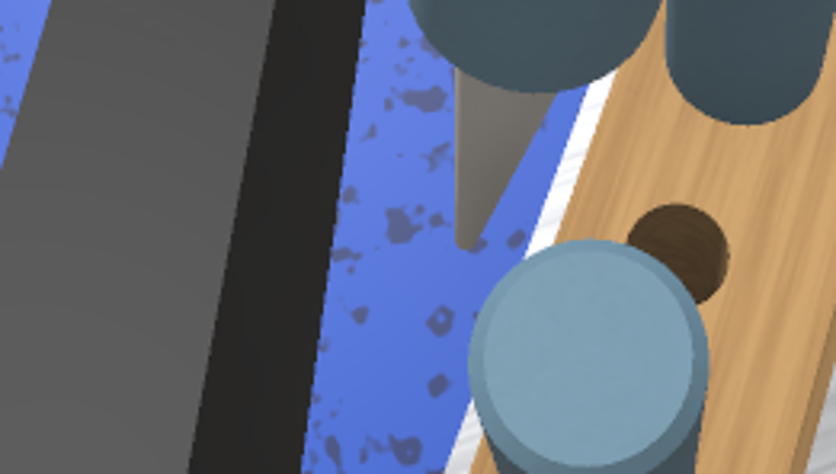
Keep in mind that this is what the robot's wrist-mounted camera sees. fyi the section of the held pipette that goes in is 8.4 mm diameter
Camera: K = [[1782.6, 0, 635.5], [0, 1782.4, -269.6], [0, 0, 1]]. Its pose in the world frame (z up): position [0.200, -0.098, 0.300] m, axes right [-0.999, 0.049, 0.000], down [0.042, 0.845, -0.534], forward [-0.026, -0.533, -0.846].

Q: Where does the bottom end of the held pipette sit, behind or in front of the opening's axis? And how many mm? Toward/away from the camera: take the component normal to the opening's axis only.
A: In front, 1 mm

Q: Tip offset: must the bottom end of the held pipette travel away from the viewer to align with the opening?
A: Yes

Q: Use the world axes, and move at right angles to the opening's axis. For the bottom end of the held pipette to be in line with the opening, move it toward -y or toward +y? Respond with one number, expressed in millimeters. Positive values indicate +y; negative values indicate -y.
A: -2

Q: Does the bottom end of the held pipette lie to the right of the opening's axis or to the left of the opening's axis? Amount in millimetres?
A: Left, 16 mm

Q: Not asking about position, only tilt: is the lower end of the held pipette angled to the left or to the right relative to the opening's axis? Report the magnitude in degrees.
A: Left, 9°

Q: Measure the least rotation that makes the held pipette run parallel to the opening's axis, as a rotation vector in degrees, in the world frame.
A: [-1, 9, 0]

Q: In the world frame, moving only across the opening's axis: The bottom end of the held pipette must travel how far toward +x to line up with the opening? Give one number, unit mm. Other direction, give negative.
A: -16

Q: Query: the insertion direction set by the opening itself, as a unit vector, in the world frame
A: [0.00, 0.00, -1.00]

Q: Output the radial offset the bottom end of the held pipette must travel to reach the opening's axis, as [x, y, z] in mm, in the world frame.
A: [-16.3, -2.4, 0.0]
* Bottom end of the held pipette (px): [465, 239]
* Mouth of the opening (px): [676, 255]
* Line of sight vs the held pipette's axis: 18°
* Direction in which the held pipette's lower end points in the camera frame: [-0.16, 0.55, 0.82]
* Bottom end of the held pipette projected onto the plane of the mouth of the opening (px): [481, 295]
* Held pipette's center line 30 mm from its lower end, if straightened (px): [425, 94]
